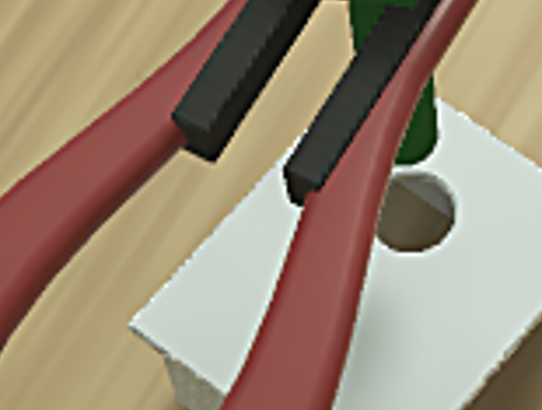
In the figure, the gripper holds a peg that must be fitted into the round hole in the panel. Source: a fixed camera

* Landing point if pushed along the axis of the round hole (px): x=410, y=211
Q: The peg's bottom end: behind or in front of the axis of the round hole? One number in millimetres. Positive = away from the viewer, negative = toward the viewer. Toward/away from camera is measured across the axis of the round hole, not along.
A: 0
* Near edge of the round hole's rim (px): x=415, y=251
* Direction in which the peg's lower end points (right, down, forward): [-0.04, 0.38, 0.92]
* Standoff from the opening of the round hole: 24 mm
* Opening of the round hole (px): x=411, y=212
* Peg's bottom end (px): x=402, y=135
